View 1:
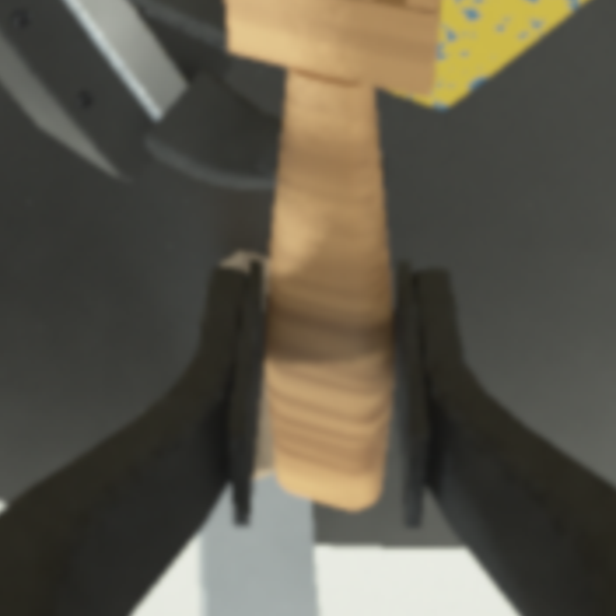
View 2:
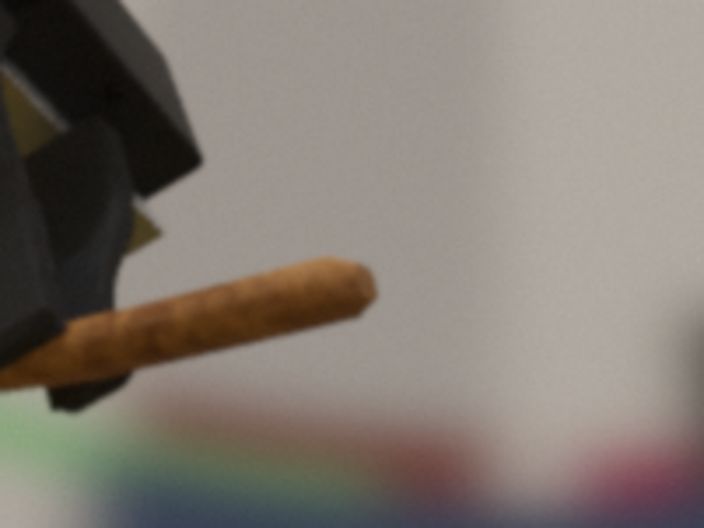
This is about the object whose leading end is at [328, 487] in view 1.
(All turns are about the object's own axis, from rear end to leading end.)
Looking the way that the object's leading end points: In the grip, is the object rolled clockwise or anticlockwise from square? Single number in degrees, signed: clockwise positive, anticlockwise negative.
18

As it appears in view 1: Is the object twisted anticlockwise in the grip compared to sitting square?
No
